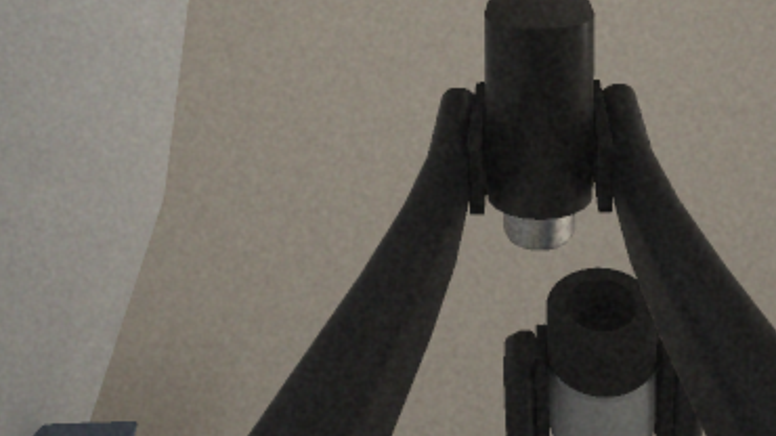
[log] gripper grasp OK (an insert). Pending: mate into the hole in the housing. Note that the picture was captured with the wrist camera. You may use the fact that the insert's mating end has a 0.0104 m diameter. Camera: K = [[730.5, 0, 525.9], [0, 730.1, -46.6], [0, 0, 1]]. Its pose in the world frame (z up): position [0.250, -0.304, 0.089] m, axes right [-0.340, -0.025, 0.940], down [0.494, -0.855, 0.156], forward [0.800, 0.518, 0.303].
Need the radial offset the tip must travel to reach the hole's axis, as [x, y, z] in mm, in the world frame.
[0.4, 4.4, 10.4]
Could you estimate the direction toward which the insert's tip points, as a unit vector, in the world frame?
[0.61, -0.76, 0.21]
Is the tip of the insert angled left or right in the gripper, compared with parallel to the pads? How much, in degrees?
Left, 1°
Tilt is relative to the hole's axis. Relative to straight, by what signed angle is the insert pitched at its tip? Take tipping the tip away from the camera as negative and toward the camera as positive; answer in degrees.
+7°
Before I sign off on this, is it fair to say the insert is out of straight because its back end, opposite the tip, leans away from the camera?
Yes
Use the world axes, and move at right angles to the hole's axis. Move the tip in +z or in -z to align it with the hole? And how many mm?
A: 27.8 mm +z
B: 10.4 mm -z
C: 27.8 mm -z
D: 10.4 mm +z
D
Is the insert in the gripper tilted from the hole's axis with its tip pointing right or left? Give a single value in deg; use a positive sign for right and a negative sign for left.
-1
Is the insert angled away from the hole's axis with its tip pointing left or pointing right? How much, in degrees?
Left, 1°
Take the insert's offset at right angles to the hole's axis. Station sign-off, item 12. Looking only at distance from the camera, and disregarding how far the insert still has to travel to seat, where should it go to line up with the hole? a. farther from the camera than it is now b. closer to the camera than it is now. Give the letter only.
a
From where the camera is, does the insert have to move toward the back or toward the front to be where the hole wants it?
back
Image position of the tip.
(539, 232)
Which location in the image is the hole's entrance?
(601, 304)
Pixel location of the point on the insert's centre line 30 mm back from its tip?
(539, 30)
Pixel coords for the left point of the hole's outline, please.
(566, 303)
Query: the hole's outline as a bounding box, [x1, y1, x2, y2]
[566, 279, 637, 331]
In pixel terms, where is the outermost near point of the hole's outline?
(603, 331)
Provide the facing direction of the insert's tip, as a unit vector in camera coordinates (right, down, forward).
[0.01, 0.99, 0.16]
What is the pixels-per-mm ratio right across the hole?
6.3
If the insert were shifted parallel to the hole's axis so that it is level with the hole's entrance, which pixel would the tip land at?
(542, 335)
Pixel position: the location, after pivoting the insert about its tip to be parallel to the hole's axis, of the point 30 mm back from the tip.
(534, 39)
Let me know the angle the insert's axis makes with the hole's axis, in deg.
7°
